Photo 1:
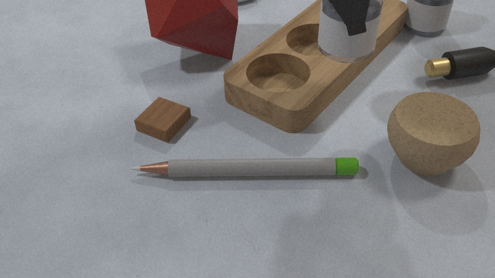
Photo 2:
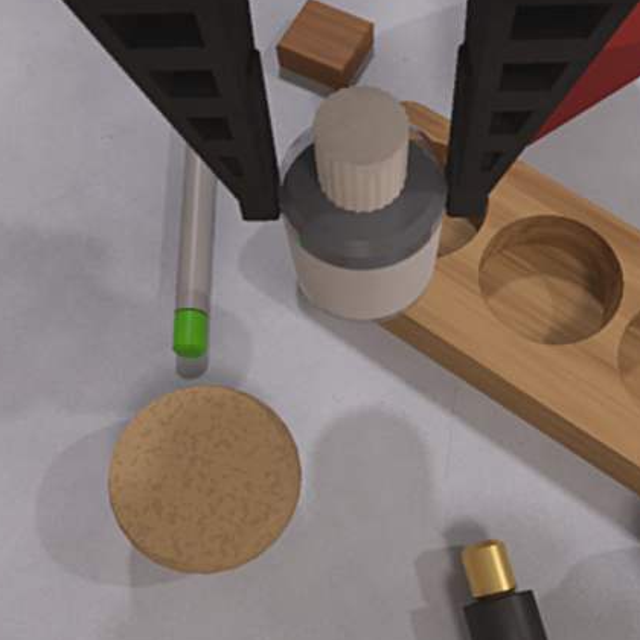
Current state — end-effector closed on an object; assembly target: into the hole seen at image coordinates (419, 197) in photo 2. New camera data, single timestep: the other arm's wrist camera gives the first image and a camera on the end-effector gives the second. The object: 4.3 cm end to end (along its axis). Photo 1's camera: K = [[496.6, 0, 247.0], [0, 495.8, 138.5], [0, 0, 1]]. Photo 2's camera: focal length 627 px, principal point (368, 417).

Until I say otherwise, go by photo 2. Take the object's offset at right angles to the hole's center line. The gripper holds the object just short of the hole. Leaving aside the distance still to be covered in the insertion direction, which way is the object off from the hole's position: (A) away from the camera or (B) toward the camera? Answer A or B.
B
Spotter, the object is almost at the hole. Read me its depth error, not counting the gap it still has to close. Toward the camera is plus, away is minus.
+36.9 mm
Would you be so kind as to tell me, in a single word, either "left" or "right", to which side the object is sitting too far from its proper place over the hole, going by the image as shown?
left
